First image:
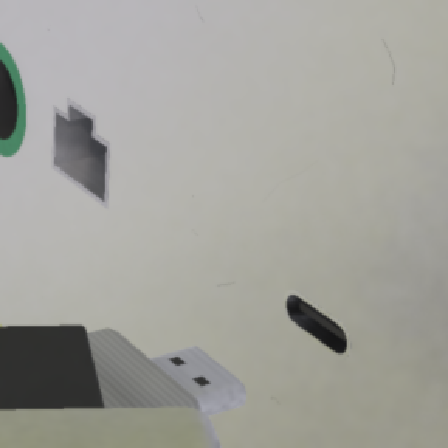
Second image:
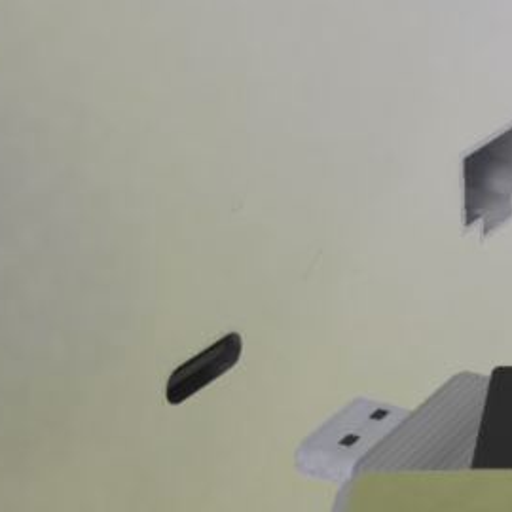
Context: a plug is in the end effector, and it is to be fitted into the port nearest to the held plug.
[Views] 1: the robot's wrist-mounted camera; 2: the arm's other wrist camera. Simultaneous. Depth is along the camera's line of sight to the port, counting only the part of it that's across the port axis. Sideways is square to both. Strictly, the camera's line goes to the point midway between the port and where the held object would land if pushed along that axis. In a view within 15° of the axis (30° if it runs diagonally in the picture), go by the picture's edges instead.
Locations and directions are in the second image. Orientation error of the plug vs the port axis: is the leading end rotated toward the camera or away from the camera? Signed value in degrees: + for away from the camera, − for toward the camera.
0
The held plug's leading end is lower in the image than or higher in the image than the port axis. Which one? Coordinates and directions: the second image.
Lower
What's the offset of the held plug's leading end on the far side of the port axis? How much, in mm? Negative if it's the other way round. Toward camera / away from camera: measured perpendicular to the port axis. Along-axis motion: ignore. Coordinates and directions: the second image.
-2.7
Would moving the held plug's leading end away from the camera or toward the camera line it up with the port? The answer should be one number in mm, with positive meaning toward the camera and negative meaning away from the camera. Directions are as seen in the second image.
-2.7
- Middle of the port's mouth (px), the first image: [316, 323]
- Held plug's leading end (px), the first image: [219, 374]
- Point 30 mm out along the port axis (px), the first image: [43, 402]
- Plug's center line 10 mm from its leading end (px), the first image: [124, 402]
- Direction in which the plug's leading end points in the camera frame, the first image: [0.90, -0.12, 0.43]
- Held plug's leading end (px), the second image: [326, 432]
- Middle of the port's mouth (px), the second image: [204, 367]
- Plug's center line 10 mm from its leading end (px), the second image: [445, 463]
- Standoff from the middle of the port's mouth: 14.0 mm
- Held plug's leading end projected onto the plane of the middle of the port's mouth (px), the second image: [173, 392]
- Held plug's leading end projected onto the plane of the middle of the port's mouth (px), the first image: [341, 338]
